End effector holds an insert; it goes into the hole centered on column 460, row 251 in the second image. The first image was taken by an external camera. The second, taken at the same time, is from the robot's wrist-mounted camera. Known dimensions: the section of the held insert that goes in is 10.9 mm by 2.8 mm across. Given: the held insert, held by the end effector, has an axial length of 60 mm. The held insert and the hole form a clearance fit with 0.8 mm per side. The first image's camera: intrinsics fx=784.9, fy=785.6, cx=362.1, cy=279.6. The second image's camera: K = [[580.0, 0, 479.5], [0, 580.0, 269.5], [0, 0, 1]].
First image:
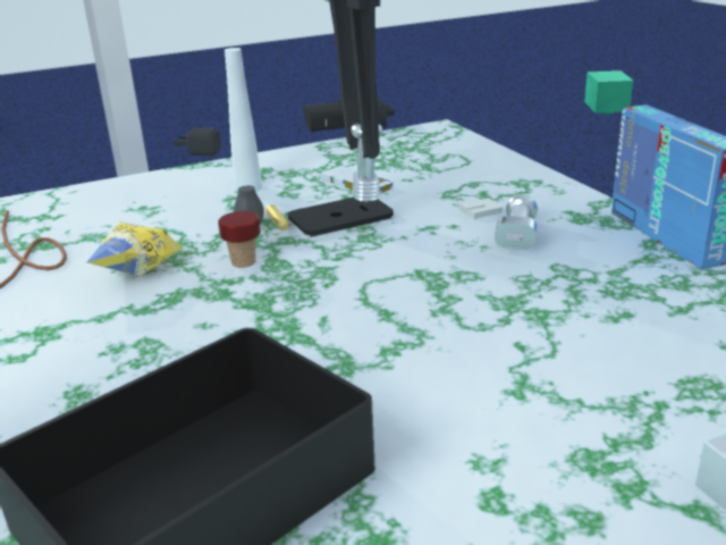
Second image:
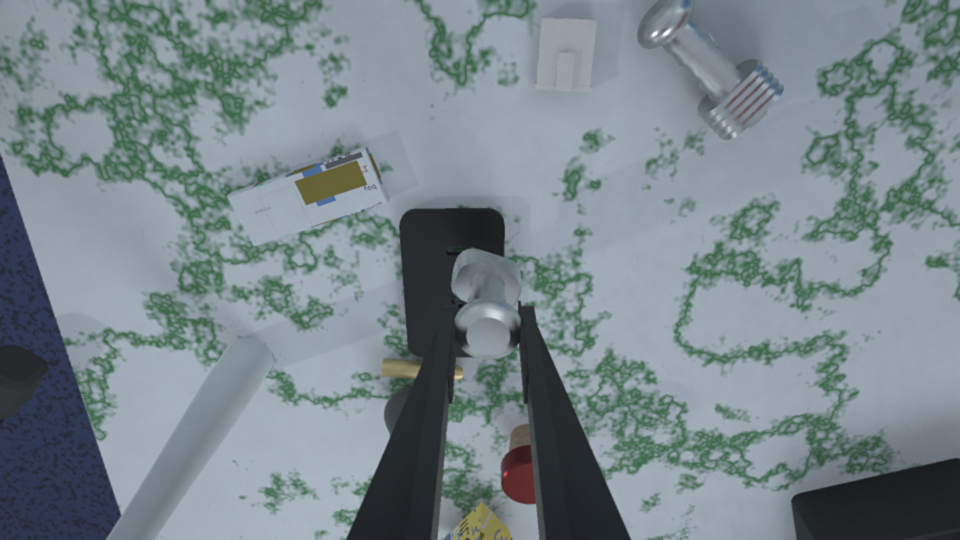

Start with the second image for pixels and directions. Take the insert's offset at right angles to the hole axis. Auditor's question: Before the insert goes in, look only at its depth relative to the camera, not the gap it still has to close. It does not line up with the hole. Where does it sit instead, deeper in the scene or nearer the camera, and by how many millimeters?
Deeper in the scene, 3.1 mm
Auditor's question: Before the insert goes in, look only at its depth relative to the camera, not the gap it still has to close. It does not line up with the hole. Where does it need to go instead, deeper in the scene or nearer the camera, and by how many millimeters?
Nearer the camera, 3.1 mm
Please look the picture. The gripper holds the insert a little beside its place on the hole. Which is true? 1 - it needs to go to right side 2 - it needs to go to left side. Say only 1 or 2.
2
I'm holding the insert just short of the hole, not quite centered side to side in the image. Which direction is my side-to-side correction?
Leftward.
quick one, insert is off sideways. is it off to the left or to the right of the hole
to the right
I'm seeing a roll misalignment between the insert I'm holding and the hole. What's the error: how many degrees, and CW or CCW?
19° CW
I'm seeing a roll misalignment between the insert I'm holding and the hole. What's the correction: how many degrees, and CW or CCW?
19° CCW
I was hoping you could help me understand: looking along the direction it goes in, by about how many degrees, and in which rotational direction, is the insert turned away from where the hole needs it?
19° clockwise
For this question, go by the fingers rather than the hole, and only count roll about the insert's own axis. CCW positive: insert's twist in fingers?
-19°
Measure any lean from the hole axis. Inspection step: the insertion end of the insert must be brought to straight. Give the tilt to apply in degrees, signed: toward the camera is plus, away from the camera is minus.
3°
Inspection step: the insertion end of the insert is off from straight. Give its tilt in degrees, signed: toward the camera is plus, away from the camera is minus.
-3°
